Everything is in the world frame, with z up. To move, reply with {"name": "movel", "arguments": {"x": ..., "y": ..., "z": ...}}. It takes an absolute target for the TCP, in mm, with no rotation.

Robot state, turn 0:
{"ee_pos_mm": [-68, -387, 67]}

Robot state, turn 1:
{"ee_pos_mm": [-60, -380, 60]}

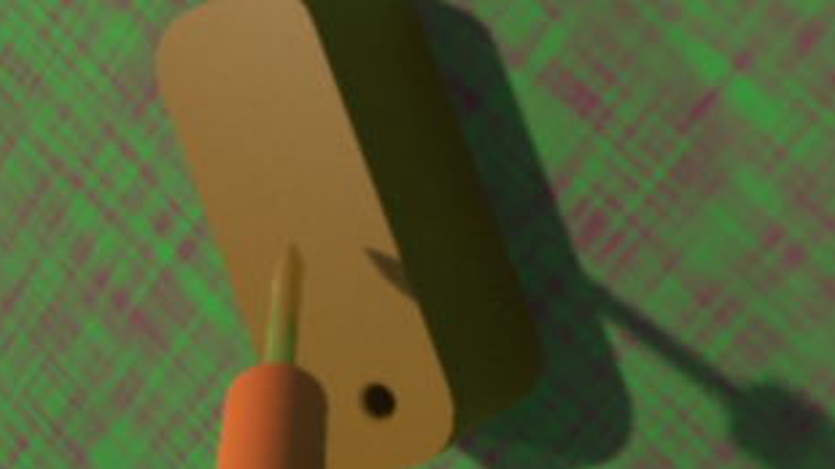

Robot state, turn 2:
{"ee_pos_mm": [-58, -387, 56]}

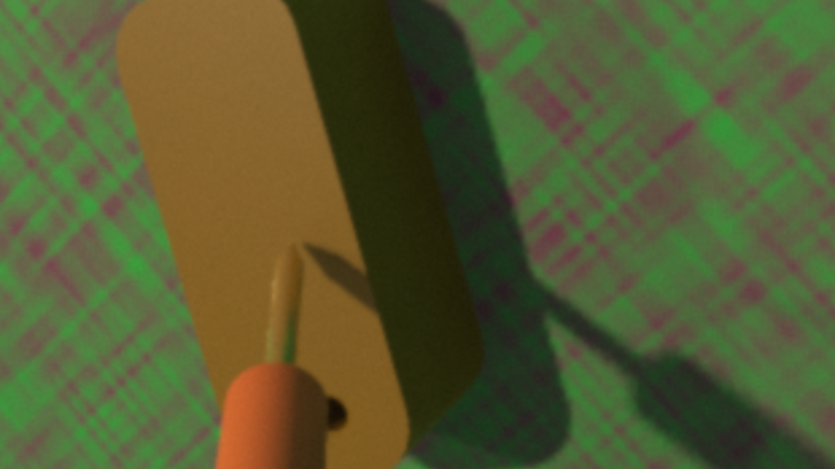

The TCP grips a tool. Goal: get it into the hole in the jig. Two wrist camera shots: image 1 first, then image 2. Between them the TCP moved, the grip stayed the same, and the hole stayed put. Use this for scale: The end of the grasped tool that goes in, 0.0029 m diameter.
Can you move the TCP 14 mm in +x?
{"name": "movel", "arguments": {"x": -44, "y": -387, "z": 56}}

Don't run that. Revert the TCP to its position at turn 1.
{"name": "movel", "arguments": {"x": -60, "y": -380, "z": 60}}
